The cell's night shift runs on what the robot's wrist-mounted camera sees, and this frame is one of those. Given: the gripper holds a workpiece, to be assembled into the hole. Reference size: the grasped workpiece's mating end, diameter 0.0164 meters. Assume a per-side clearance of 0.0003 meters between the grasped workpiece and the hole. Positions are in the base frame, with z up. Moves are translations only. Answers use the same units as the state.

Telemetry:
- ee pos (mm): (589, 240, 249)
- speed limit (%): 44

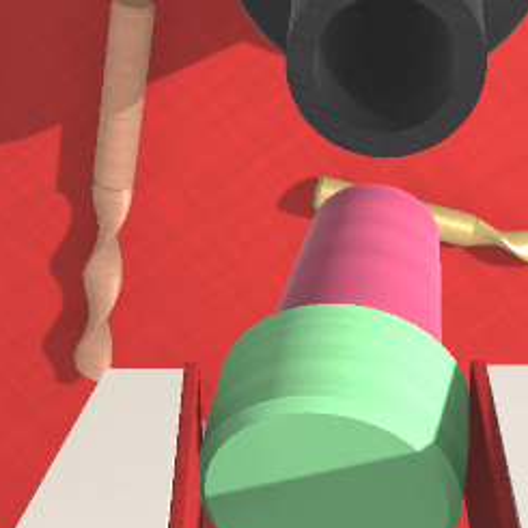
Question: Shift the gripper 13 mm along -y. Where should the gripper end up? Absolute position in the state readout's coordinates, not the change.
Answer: (589, 227, 249)
